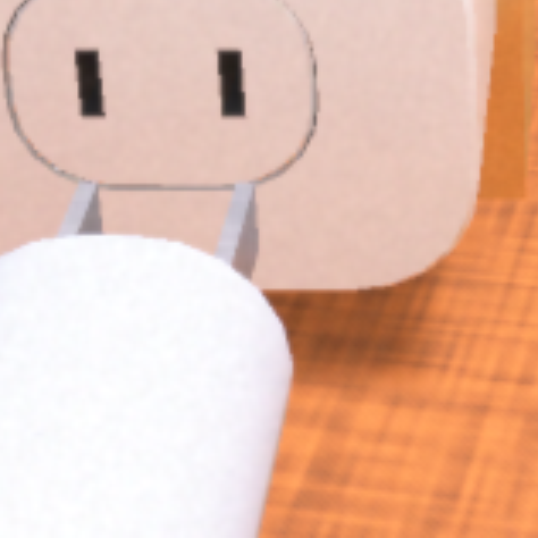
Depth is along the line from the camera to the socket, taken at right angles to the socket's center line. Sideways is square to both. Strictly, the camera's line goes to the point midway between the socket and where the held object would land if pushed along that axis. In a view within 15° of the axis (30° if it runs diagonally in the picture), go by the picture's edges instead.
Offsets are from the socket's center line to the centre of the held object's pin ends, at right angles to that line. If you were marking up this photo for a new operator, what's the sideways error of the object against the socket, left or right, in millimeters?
Right, 4.5 mm

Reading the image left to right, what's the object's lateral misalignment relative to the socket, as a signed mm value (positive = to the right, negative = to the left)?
+4.5 mm
